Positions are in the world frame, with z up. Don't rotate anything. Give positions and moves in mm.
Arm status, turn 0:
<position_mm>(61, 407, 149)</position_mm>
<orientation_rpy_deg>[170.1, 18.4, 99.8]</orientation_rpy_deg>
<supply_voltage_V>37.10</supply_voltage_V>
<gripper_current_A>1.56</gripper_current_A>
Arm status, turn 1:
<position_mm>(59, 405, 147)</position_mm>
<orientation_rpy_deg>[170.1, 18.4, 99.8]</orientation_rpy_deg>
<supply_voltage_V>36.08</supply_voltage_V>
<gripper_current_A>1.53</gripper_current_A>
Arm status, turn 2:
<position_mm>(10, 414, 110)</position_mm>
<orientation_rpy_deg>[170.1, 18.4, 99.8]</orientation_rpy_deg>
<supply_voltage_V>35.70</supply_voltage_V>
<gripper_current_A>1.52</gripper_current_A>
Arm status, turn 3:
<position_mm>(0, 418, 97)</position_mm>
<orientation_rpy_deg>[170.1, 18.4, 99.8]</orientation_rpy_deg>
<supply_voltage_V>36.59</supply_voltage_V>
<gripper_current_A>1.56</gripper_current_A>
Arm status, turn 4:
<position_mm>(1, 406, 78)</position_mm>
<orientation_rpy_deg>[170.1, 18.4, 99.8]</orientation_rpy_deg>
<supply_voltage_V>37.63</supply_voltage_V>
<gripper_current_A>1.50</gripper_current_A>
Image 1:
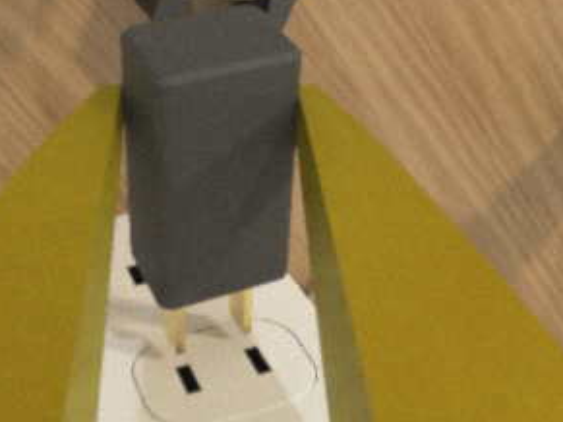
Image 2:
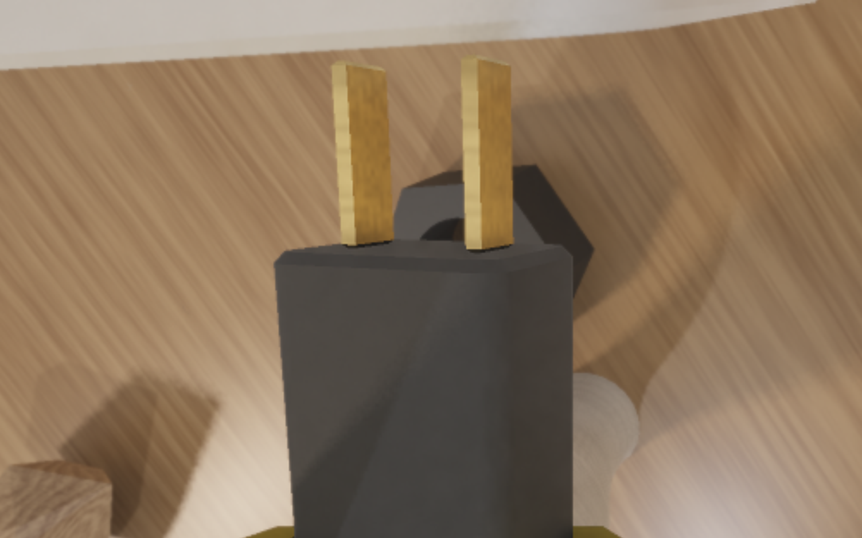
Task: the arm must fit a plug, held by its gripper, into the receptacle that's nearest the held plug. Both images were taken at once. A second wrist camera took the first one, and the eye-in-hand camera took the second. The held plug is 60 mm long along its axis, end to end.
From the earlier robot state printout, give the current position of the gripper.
(1, 406, 78)
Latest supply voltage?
37.63 V
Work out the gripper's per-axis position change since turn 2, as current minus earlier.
(-9, -8, -32)
